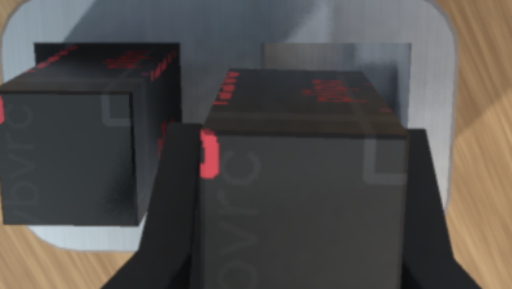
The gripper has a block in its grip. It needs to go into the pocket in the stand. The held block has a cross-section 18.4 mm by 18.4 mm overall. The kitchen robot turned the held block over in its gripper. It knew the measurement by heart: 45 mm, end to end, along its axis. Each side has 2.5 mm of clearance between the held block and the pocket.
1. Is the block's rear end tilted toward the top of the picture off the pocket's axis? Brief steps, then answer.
Tip at [293, 134]
30 mm back along its center line: [298, 189]
If it were straight, that would be at [291, 201]
The difference has a component of 12.1 px toward the top of the picture
At about 8.82 px/mm, that's 12.1 / 8.82 = 1.4 mm
Its rear end leans asin(1.4 / 30) = 3° that way, so its tip points toward the bottom of the picture
Answer: Yes

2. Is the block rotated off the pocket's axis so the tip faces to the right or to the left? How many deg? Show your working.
Tip at [293, 134]
30 mm back along its center line: [298, 189]
If it were straight, that would be at [291, 201]
The difference has a component of 6.9 px to the right
At about 9.31 px/mm, that's 6.9 / 9.31 = 0.7 mm
Its rear end leans asin(0.7 / 30) = 1° that way, so its tip points to the left
Answer: 1° left

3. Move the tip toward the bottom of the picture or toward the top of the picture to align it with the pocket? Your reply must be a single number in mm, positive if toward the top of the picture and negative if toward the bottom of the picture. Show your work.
Tip at [293, 134], pocket at [334, 116]
Gap along the axis ≈ 14.9 mm
Pushed straight in, it lands at [294, 111]
Its miss has a component of 4.6 px toward the top of the picture
Scale that way ≈ 6.15 px/mm
Offset = 4.6 / 6.15 = 0.7 mm
Answer: -0.7

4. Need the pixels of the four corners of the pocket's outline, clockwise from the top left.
[260, 42], [411, 42], [405, 187], [260, 185]

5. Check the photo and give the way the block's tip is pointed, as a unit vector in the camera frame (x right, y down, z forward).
[0.03, -0.23, 0.97]
